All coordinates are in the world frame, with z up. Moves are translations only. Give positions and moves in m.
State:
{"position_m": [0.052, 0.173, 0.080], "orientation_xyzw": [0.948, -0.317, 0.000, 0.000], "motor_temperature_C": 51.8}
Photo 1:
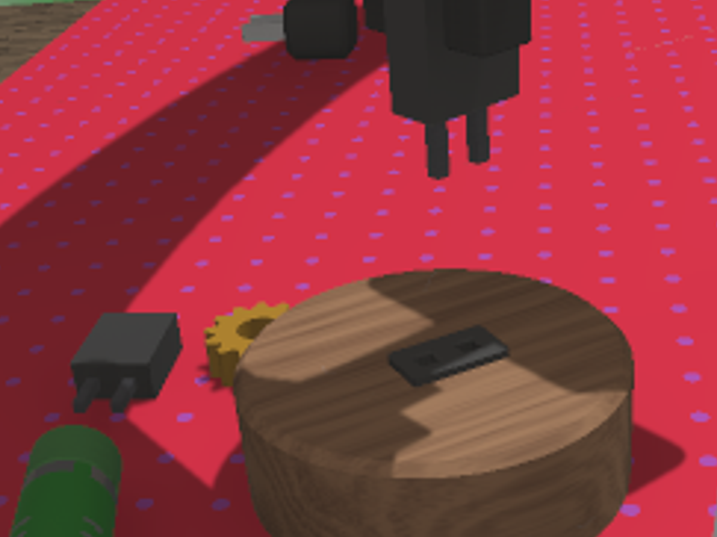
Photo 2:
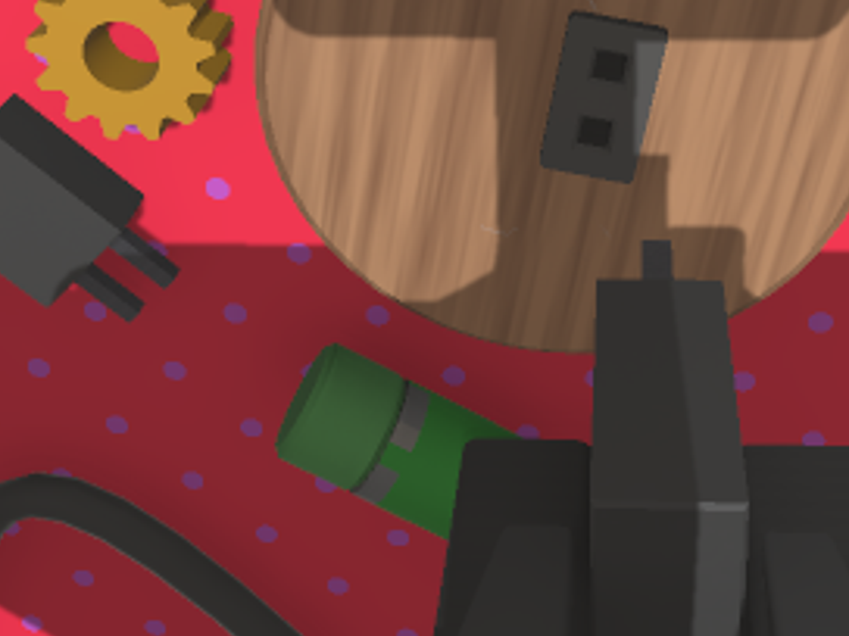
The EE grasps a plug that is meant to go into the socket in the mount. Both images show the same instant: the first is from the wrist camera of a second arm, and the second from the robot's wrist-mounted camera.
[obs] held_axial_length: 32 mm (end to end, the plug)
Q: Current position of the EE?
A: [0.052, 0.173, 0.080]
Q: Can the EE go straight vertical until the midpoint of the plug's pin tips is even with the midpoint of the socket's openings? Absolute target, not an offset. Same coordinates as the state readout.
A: [0.052, 0.173, 0.046]
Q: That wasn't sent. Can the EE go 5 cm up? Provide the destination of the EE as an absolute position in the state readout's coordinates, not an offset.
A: [0.052, 0.173, 0.130]
